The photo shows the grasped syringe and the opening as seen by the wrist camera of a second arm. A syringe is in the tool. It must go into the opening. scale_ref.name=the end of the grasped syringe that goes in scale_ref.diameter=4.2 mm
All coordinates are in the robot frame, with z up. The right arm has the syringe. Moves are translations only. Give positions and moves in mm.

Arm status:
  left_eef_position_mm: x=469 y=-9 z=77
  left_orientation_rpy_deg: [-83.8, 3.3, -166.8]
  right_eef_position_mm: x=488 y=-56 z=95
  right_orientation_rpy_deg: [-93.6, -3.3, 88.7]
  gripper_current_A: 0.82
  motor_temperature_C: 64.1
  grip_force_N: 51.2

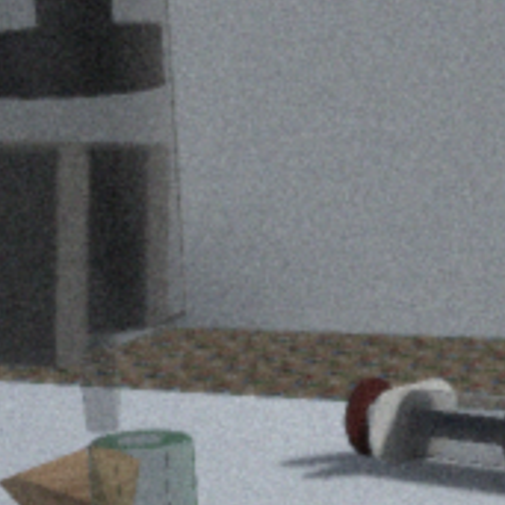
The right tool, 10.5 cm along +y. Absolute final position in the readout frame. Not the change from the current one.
x=488 y=49 z=95
